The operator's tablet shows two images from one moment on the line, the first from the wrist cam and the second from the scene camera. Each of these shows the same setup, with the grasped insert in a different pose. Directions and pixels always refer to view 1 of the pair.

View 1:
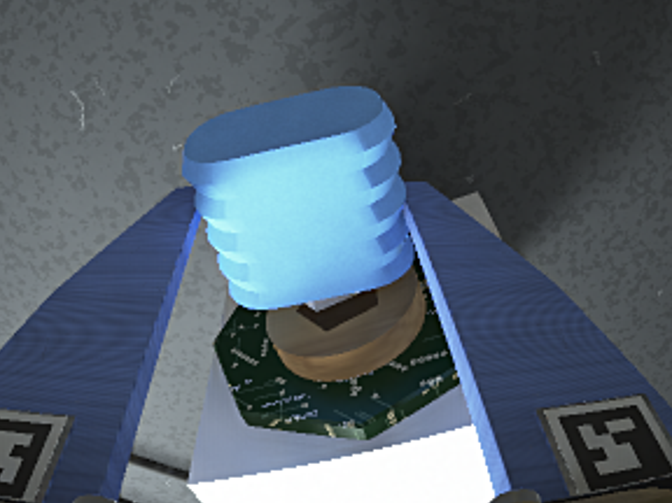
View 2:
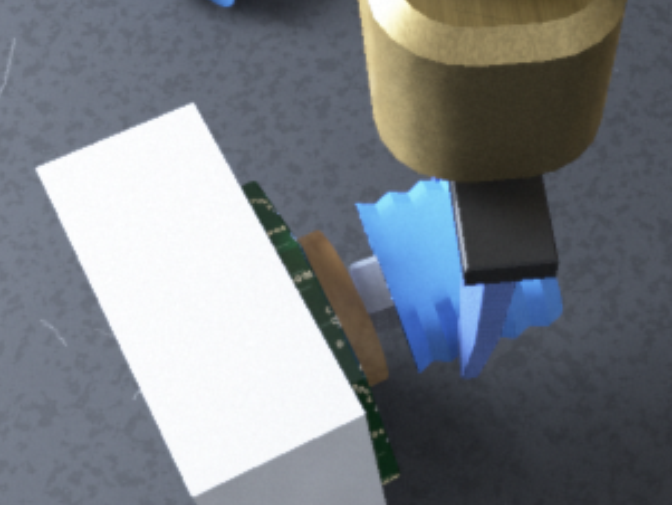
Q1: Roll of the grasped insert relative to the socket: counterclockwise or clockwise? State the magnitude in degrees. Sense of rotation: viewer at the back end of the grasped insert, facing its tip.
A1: 2 deg counterclockwise
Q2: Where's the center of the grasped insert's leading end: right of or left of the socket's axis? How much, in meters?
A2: 0.0017 m left
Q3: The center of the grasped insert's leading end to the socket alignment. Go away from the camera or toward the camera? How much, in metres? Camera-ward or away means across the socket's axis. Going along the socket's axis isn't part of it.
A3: 0.0034 m toward
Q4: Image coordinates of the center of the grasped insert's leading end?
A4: (325, 284)

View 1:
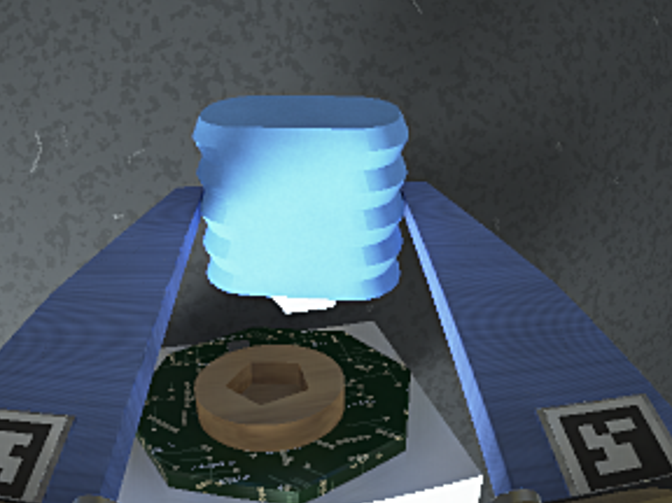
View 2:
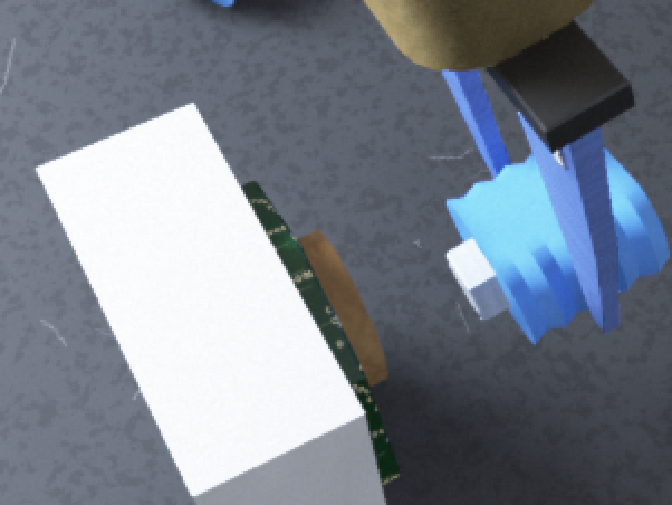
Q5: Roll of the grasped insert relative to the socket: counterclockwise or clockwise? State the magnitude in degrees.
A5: 19 deg clockwise
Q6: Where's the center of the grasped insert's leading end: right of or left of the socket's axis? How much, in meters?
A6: 0.0105 m right
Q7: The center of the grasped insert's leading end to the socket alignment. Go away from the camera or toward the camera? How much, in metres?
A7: 0.0014 m away
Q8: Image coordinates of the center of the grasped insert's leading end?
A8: (303, 292)

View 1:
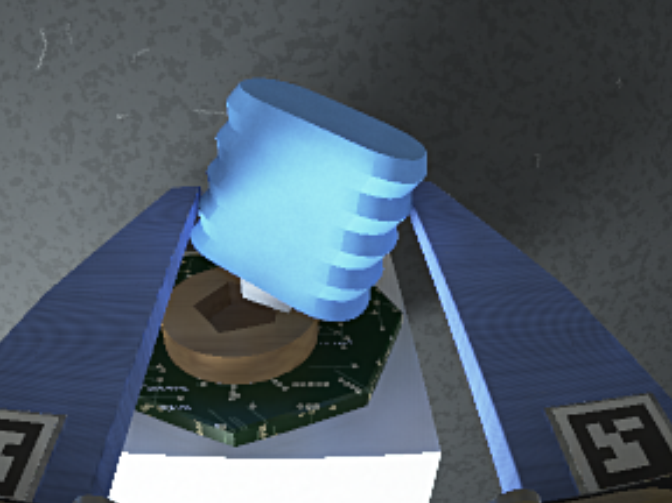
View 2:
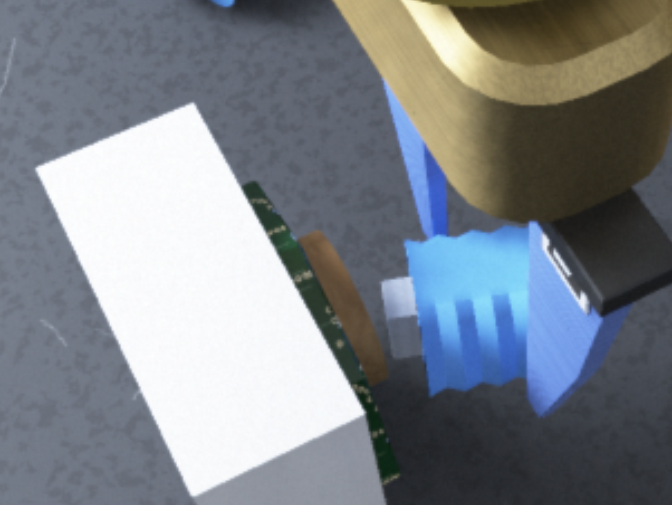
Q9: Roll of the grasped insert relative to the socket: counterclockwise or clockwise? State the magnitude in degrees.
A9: 26 deg clockwise
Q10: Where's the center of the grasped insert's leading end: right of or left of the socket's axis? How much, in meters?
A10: 0.0084 m right
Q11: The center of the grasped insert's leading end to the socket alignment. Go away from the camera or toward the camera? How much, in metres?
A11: 0.0015 m away
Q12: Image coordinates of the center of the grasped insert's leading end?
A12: (271, 288)

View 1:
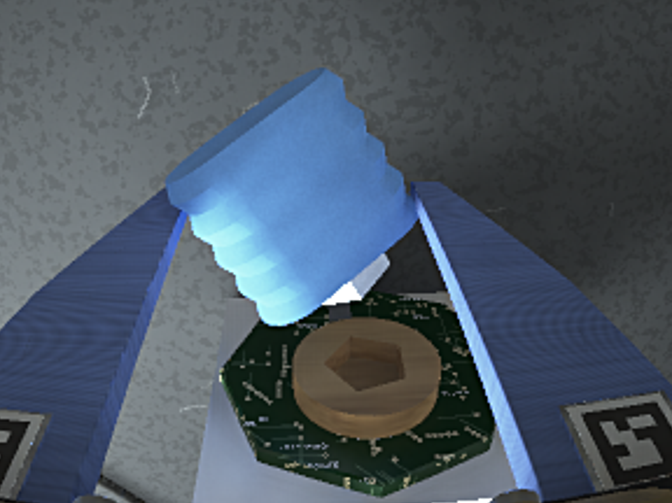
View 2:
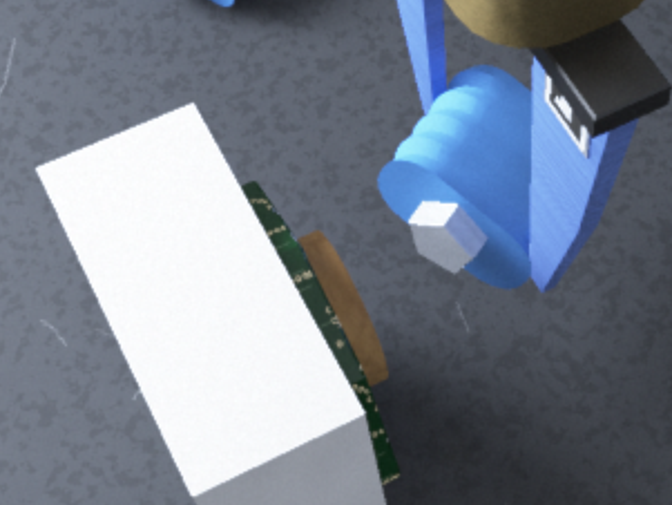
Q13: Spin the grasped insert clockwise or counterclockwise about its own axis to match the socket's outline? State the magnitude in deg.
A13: 24 deg clockwise
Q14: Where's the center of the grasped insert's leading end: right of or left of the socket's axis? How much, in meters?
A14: 0.0044 m left
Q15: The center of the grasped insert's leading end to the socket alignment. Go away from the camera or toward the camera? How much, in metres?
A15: 0.0008 m away
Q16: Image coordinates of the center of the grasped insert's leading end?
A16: (354, 280)

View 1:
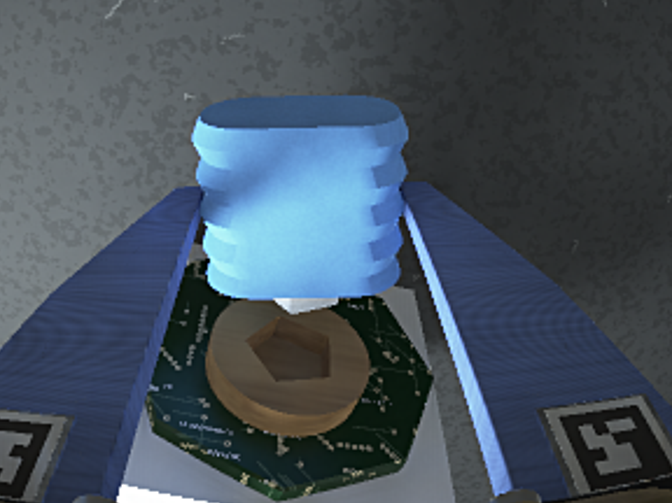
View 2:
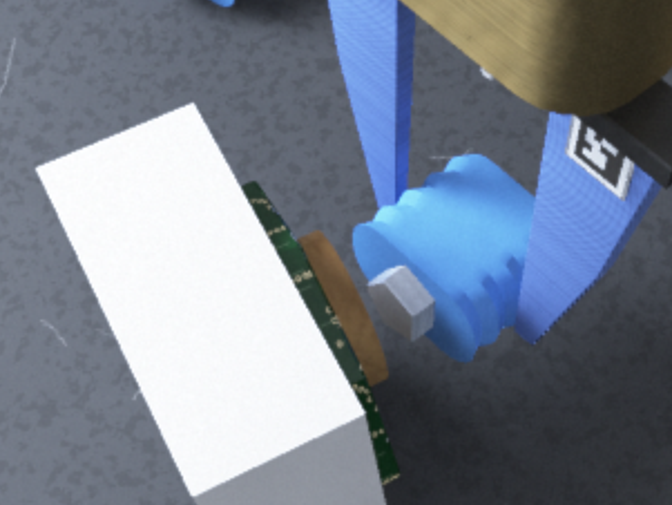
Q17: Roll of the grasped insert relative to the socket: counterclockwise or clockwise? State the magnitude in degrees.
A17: 0 deg
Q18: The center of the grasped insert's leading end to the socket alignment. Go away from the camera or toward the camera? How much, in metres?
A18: 0.0101 m toward
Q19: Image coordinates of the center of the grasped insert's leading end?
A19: (303, 292)

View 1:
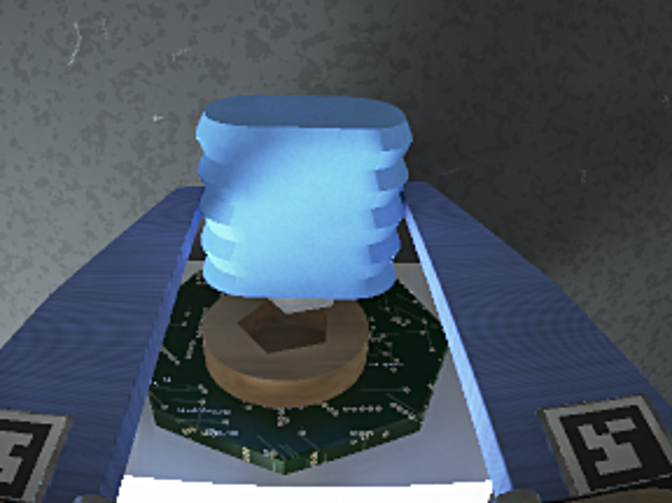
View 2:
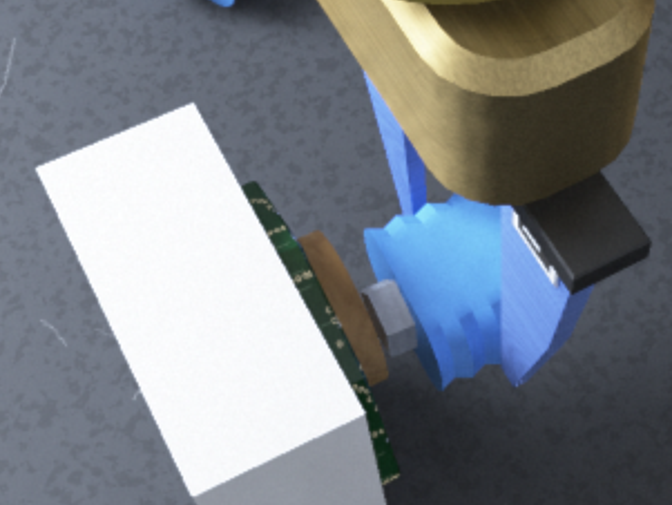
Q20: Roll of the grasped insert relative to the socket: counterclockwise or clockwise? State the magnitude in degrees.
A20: 1 deg counterclockwise
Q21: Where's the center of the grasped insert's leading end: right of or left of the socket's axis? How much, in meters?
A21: 0.0033 m right
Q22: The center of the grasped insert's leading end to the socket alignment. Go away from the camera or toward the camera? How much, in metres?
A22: 0.0071 m toward
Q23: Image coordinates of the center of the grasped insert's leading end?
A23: (298, 292)
